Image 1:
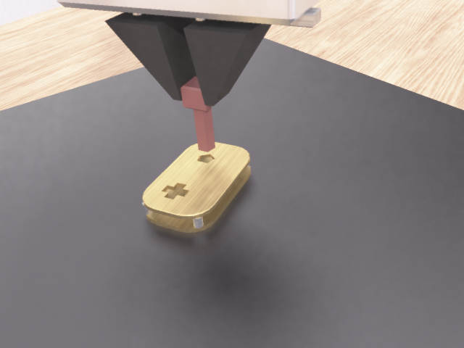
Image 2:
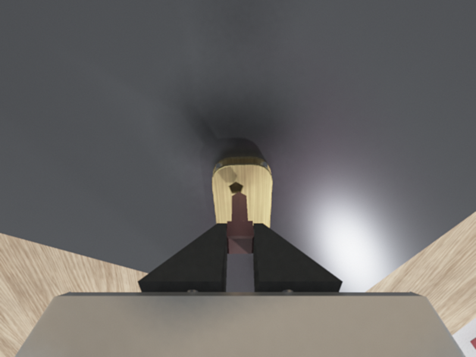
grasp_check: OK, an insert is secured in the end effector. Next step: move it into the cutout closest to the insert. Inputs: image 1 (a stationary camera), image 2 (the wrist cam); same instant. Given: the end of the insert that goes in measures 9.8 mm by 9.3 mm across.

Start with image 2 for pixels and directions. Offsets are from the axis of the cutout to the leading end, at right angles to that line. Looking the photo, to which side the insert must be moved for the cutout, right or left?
Left
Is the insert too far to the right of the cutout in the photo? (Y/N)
Y
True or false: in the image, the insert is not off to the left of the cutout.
True
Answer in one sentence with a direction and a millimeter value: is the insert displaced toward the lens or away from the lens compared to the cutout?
It is displaced 1.4 mm away from the lens.
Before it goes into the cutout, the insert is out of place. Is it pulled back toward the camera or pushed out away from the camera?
Pushed out
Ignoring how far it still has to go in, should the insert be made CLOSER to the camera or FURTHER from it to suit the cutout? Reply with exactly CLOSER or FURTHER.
CLOSER
